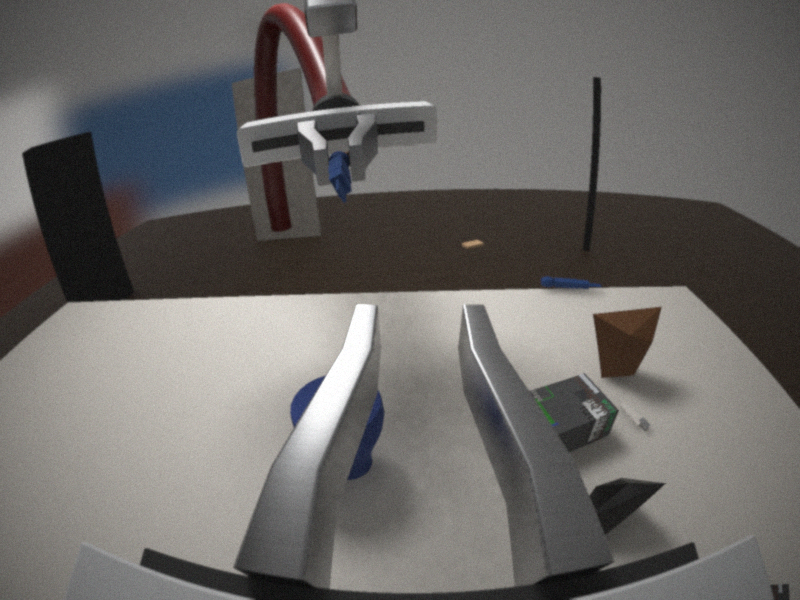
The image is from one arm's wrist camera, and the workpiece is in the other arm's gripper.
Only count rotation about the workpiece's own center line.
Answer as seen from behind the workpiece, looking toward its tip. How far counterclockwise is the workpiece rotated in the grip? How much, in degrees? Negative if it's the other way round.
-22
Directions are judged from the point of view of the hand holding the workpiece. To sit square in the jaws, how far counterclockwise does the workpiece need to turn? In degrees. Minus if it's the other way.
22
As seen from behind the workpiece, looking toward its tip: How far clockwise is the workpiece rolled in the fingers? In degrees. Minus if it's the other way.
22
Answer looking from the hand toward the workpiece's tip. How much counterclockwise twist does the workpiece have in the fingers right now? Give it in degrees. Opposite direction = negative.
-22
